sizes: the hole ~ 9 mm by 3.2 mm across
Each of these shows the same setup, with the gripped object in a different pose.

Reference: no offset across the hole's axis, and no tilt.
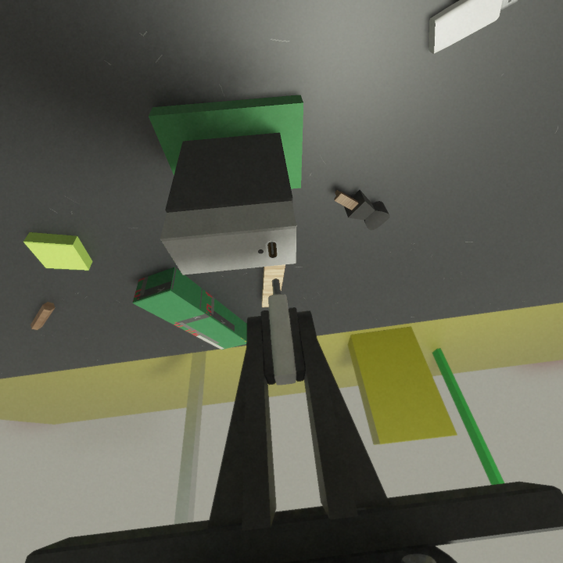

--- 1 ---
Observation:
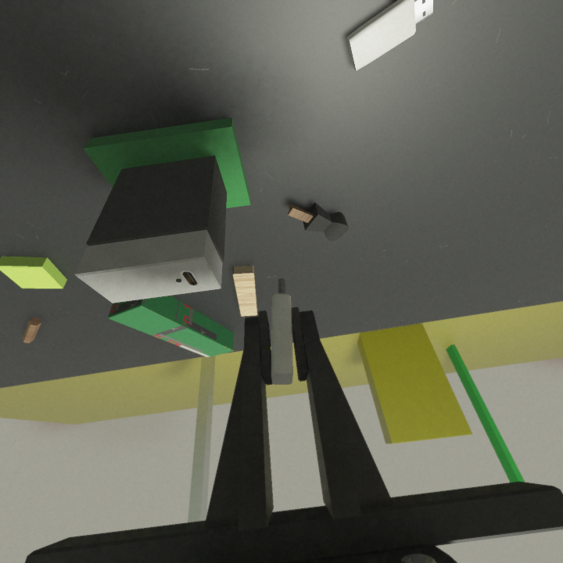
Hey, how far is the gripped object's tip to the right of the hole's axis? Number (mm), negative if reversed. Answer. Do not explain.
32.0

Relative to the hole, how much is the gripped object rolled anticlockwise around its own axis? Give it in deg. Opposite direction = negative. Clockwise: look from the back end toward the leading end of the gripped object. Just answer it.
-5

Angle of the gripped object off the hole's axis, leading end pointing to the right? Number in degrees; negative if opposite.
5

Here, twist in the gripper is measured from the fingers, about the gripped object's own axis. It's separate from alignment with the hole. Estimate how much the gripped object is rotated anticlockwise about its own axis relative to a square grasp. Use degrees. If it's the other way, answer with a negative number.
-2

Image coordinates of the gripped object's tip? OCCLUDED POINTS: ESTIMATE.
(281, 285)

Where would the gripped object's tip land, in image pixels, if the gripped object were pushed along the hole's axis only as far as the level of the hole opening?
(278, 259)

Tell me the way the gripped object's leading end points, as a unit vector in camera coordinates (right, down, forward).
[-0.01, -0.81, 0.59]

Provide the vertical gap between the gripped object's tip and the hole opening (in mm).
11.3 mm
